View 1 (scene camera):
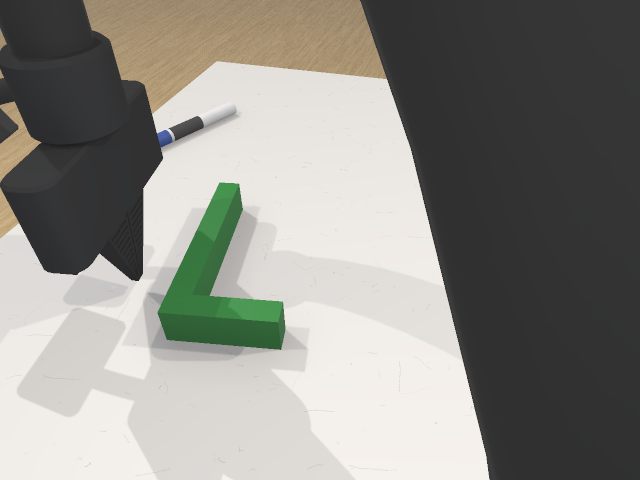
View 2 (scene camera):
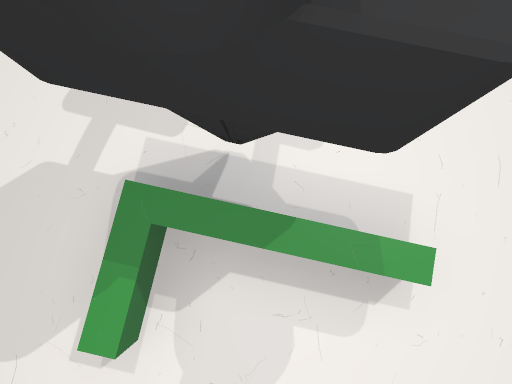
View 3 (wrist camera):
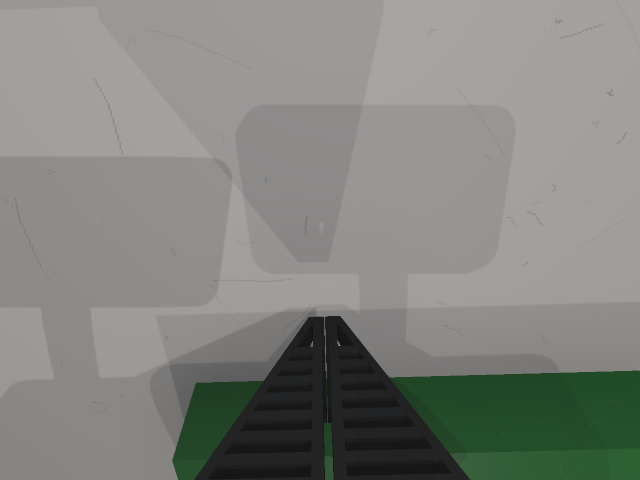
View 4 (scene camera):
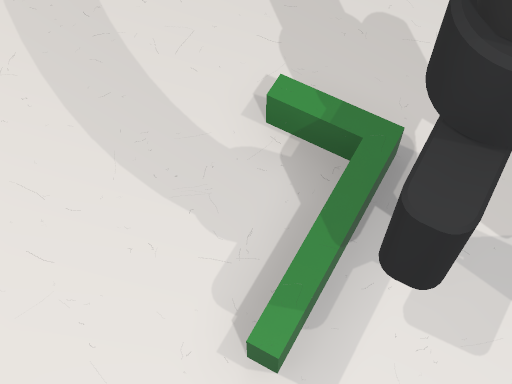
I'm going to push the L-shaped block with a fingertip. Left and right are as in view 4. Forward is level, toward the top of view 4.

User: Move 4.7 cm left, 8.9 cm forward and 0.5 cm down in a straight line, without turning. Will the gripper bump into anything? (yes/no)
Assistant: yes
